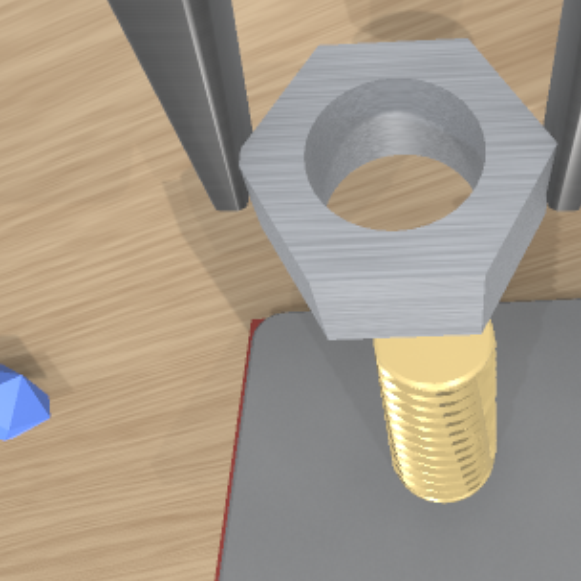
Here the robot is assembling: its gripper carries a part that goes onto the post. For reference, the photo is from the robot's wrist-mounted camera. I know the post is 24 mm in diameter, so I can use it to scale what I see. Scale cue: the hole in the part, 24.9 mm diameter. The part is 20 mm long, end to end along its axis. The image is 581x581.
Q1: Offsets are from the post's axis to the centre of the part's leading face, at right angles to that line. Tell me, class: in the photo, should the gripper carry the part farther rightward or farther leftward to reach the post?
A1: It should carry it farther rightward.
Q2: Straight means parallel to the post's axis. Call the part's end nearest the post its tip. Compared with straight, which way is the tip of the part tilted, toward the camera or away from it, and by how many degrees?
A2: Away from the camera, 13°
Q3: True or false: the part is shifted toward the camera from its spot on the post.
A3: True
